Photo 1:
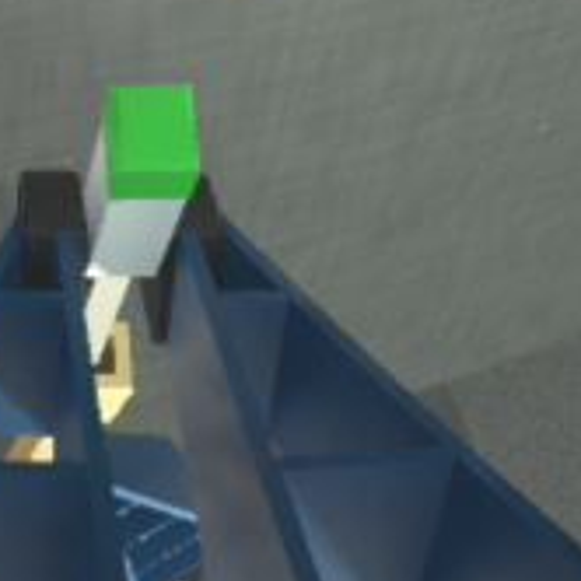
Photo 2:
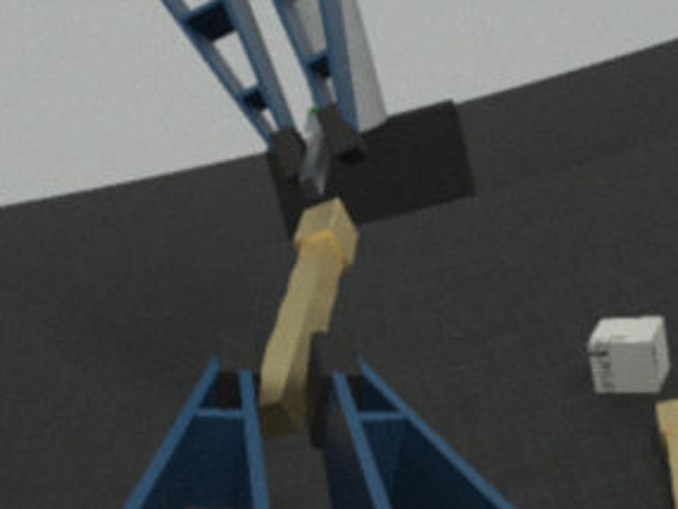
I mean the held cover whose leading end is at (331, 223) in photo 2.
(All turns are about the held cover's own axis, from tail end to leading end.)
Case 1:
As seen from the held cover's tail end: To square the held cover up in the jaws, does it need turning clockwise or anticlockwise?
clockwise
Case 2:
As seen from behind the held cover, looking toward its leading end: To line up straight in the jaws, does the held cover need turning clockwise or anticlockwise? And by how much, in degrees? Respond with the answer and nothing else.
32° clockwise
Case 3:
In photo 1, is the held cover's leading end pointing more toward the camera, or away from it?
toward
